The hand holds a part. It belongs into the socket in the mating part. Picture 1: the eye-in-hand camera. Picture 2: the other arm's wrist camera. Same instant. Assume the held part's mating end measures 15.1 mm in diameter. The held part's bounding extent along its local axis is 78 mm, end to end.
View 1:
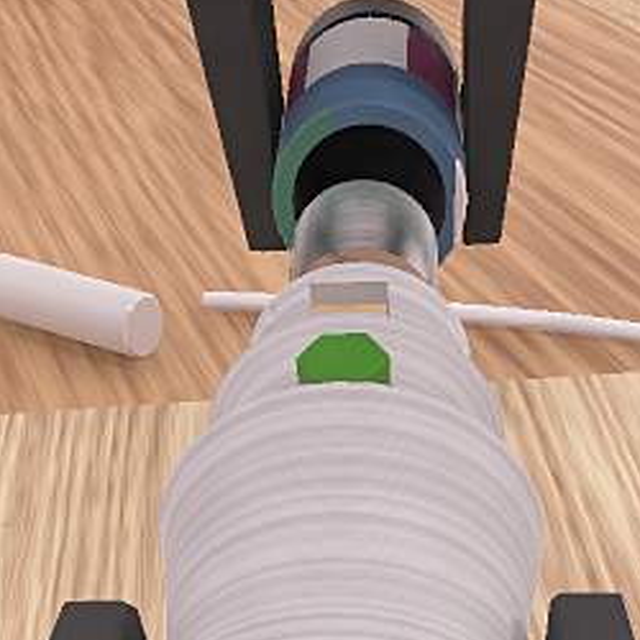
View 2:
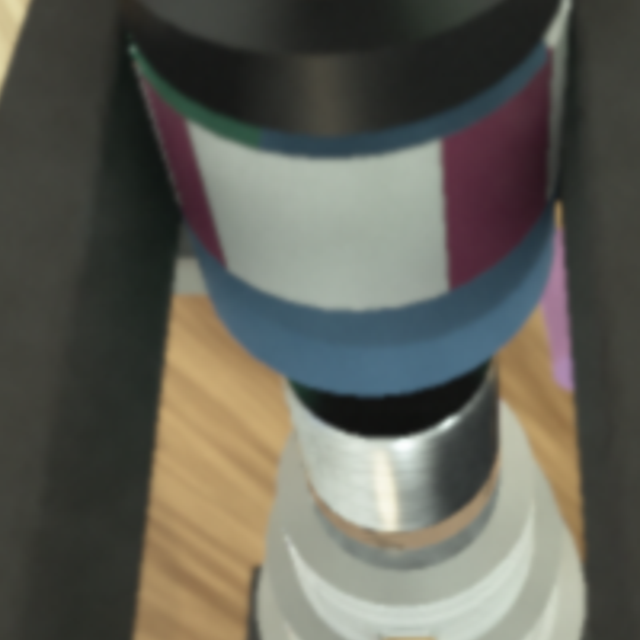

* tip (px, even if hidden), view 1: (365, 249)
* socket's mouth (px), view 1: (369, 205)
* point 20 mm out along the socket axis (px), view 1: (364, 304)
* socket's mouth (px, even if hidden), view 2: (378, 238)
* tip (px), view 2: (387, 342)
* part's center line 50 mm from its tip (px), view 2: (422, 607)
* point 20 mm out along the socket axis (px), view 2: (397, 393)
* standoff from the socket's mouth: 11 mm
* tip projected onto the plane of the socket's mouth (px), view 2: (375, 250)
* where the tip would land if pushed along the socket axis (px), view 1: (367, 197)

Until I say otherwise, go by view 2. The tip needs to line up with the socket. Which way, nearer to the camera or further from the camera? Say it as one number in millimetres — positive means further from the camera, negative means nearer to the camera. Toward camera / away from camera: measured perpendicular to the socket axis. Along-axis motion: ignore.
+1

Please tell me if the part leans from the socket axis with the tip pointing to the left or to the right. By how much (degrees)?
0°
